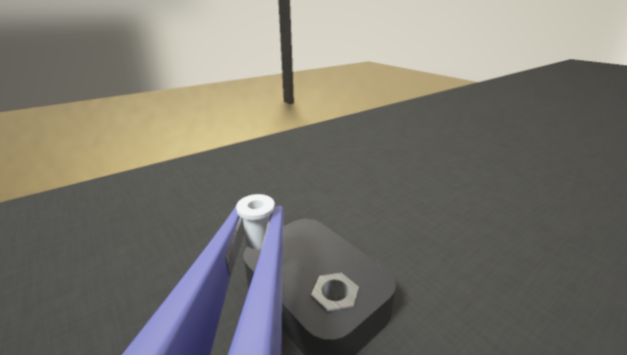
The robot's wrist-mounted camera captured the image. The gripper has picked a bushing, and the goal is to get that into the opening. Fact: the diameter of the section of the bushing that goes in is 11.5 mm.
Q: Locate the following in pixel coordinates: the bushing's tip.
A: (258, 240)
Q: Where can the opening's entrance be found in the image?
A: (334, 289)
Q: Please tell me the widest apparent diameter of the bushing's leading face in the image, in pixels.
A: 26 px
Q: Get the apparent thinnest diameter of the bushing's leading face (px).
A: 17 px
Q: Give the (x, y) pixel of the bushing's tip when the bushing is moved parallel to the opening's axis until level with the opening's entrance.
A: (261, 266)
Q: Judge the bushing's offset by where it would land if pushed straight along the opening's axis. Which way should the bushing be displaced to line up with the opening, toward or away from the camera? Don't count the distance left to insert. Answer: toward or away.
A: toward
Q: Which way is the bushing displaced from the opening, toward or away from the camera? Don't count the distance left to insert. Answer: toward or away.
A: away
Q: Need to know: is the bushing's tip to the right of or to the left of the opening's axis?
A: Left
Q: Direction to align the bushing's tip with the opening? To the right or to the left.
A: Right
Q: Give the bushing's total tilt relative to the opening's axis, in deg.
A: 1 degree
